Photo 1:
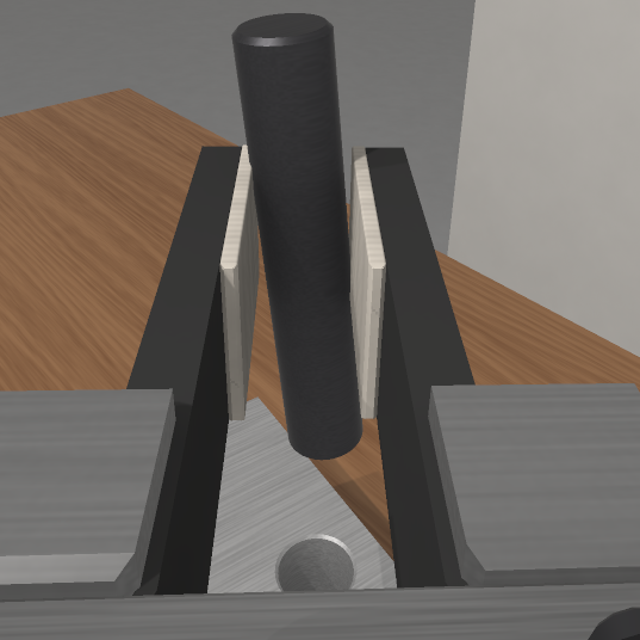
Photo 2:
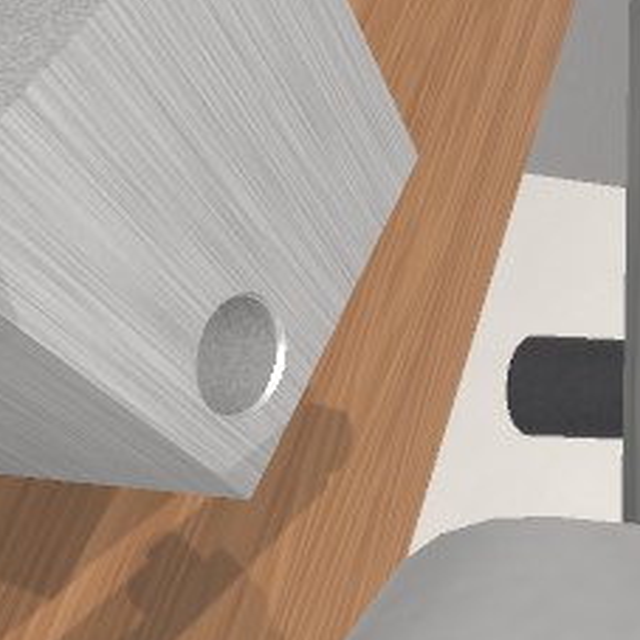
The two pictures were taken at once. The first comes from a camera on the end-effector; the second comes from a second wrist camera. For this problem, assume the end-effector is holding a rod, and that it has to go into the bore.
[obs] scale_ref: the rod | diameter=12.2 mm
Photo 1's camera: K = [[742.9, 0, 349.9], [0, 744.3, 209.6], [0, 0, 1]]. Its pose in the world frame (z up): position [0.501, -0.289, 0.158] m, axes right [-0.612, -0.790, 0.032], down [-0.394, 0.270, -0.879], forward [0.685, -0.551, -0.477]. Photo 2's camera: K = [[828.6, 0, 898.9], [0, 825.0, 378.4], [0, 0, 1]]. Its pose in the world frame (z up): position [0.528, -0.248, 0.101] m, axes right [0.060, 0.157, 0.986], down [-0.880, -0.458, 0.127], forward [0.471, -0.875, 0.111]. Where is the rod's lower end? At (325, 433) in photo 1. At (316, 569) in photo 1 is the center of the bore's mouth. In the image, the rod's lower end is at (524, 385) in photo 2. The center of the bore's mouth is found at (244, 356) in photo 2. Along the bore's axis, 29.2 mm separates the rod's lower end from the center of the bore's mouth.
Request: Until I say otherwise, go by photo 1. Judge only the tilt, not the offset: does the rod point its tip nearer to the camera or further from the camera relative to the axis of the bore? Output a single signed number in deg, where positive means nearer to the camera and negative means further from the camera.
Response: -0.6

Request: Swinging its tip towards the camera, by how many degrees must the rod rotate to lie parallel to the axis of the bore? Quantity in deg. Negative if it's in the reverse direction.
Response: 0.6

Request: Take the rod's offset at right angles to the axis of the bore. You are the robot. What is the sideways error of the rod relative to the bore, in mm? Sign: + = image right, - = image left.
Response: +1 mm

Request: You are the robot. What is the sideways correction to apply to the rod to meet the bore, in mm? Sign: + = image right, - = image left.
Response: -1 mm

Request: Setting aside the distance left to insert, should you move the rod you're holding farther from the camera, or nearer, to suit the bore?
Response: Nearer

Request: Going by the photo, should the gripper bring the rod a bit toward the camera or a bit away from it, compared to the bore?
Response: A bit toward the camera, 3 mm.
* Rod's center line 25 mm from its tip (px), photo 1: (312, 310)
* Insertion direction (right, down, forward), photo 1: [-0.03, 0.88, 0.48]
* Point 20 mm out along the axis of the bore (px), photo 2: (430, 378)
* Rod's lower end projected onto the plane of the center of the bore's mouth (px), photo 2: (265, 353)
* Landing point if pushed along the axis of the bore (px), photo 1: (323, 551)

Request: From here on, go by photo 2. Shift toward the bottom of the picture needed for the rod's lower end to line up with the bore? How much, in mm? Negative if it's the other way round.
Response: 1

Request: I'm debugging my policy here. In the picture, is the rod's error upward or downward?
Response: Upward
